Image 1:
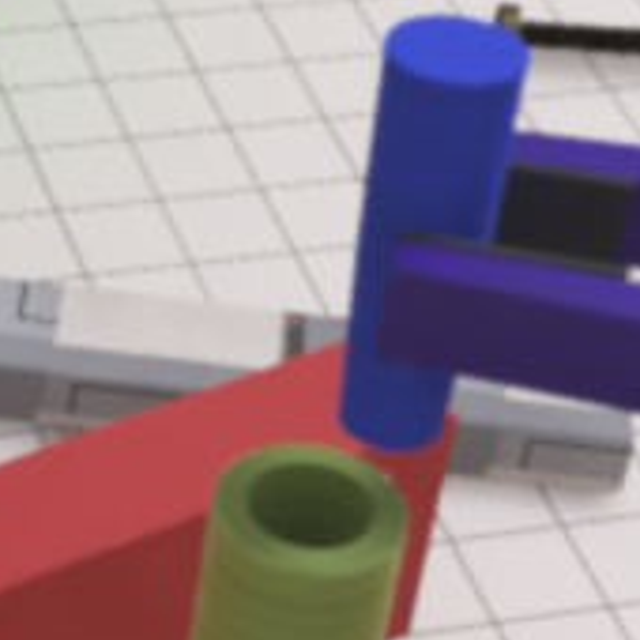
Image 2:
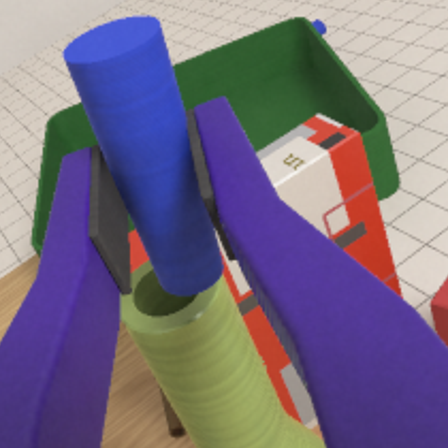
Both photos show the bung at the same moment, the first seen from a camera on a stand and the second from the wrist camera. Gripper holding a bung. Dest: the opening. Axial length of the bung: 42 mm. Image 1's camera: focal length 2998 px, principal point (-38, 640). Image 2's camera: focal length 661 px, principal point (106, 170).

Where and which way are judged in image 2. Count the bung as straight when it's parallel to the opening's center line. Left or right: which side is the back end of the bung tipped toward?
Right

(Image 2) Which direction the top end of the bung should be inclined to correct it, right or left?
It should be inclined to the left.

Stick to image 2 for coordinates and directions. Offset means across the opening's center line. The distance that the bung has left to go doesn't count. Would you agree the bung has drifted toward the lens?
Yes

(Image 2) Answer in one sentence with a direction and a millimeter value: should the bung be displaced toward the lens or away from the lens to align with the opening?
It should be displaced 8 mm away from the lens.

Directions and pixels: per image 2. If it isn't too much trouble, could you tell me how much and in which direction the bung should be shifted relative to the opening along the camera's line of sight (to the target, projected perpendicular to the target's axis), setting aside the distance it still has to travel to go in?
8 mm away from the camera

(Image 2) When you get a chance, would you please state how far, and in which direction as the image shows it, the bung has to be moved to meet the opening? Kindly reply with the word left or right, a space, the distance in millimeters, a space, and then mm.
left 5 mm

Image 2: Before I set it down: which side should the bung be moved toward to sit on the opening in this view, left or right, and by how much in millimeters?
Left, 5 millimeters
